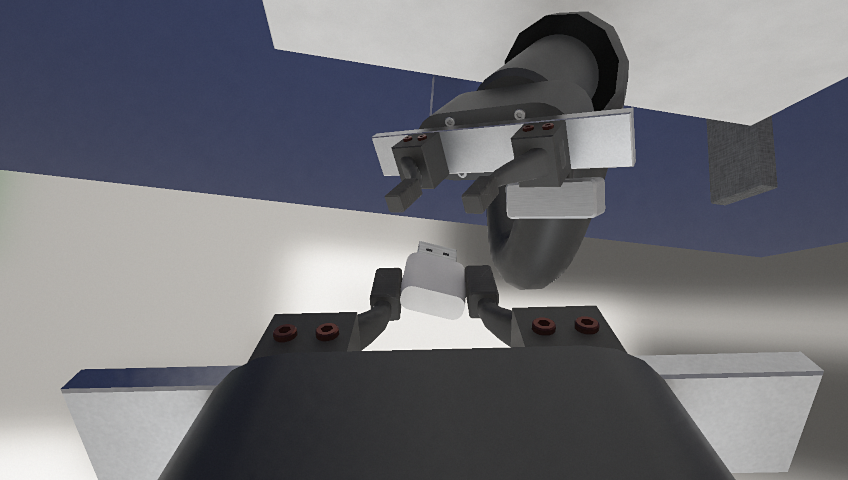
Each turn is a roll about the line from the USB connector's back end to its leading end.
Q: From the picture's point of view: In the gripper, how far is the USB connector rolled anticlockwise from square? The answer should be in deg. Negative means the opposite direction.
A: -16
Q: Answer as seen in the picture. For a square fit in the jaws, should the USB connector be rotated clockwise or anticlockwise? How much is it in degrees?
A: 16° anticlockwise
